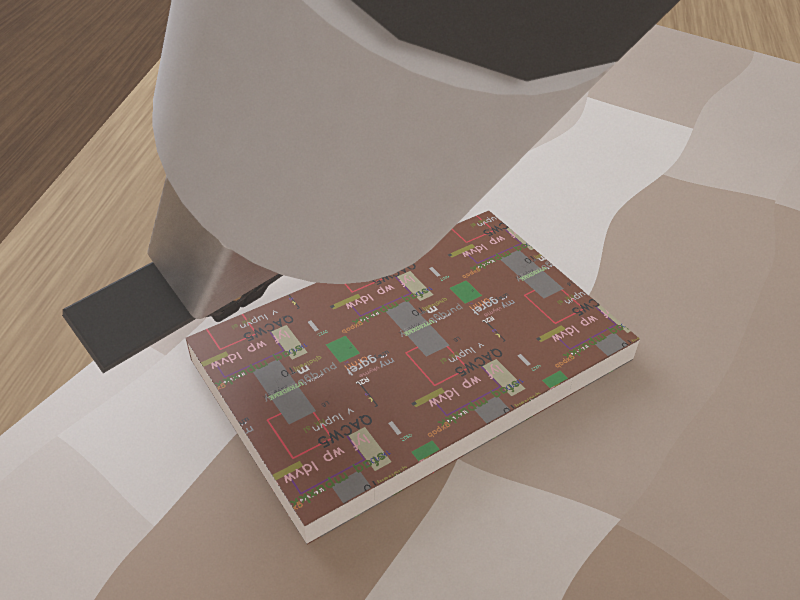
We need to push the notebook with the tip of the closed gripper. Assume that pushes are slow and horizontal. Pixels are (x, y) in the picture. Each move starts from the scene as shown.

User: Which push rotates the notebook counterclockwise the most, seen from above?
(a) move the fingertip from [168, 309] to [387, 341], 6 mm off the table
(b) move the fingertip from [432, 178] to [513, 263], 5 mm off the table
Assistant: (a)

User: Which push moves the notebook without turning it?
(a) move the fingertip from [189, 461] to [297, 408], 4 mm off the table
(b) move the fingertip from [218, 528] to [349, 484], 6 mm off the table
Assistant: (a)
